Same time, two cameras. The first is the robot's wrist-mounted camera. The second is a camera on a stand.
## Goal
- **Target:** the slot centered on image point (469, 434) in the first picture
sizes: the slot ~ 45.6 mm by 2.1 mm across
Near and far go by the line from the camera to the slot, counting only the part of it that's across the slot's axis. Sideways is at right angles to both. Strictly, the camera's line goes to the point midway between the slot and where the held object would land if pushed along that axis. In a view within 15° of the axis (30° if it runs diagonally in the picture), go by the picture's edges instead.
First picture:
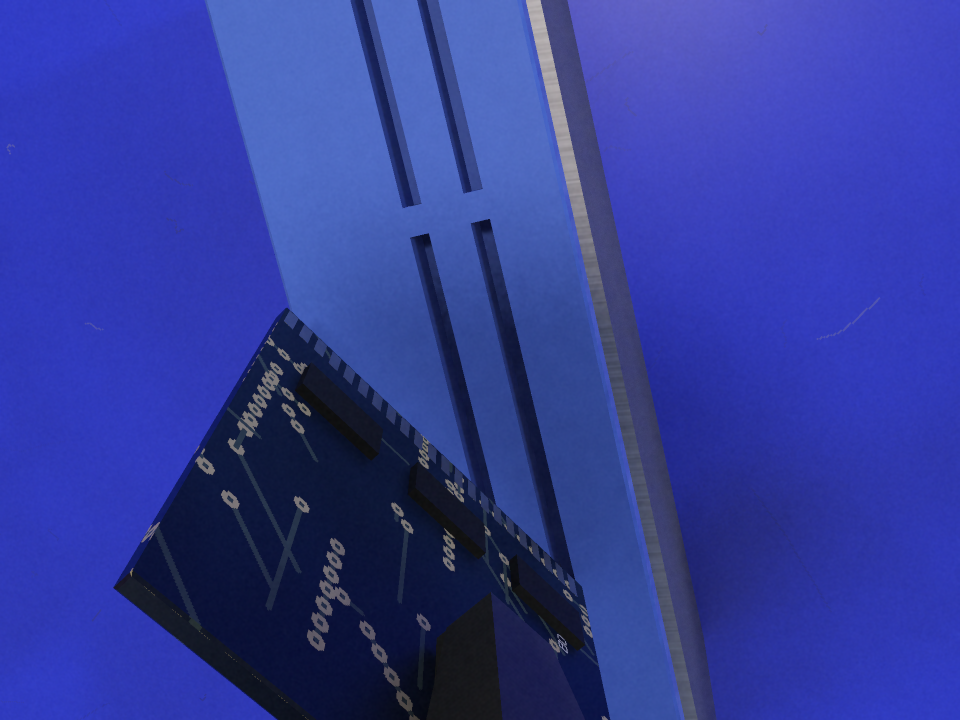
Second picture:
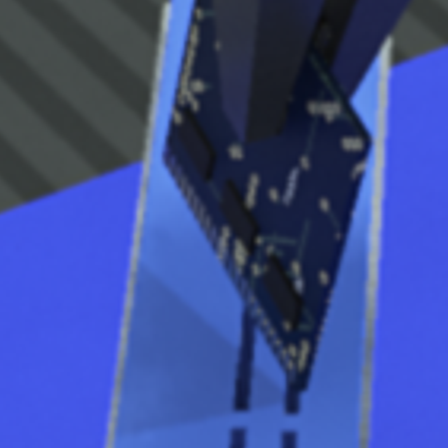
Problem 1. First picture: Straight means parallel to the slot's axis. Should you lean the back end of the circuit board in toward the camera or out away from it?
toward

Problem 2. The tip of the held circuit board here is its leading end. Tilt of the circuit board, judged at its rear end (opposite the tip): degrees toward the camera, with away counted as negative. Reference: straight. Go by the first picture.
-2°

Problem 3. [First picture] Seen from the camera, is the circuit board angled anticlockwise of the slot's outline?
Yes

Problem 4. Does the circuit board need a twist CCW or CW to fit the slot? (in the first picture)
It needs a 29° twist CW.

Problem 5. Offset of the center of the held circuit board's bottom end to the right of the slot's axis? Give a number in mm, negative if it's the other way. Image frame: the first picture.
-2

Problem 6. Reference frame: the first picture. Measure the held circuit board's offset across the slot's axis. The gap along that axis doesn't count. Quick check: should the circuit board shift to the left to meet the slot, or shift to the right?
It should shift to the right.

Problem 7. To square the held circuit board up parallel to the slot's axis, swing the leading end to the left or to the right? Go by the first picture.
right

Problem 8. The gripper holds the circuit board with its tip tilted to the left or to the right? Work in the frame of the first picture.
The tip is tilted to the left.

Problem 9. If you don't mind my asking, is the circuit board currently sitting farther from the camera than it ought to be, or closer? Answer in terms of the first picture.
farther

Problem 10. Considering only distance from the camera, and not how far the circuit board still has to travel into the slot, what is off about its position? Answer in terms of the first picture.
It is too far from the camera

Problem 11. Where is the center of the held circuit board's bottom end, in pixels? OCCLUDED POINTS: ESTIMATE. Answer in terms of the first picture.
[436, 458]

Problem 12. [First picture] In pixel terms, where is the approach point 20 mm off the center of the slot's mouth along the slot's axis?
[436, 496]

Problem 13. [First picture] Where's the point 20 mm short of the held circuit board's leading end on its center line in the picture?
[432, 553]

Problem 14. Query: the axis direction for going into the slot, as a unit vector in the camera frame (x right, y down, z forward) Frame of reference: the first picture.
[0.14, -0.21, 0.97]

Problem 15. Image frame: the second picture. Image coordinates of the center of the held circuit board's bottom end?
[232, 273]

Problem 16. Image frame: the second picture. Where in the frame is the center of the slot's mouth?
[250, 304]

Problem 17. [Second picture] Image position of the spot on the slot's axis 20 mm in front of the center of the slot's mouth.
[256, 192]

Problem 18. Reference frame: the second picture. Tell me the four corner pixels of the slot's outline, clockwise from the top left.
[252, 204], [267, 205], [248, 412], [232, 411]

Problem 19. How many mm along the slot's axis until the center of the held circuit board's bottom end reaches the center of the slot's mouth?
6 mm

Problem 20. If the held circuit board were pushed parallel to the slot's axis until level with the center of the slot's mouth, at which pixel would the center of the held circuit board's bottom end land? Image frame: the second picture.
[230, 305]

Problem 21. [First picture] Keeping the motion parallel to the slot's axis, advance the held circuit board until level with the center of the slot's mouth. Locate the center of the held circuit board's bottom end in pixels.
[446, 442]

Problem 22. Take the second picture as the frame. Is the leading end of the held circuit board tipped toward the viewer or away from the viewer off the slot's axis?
away

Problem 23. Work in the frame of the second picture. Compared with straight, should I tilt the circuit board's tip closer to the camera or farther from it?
Closer to the camera.
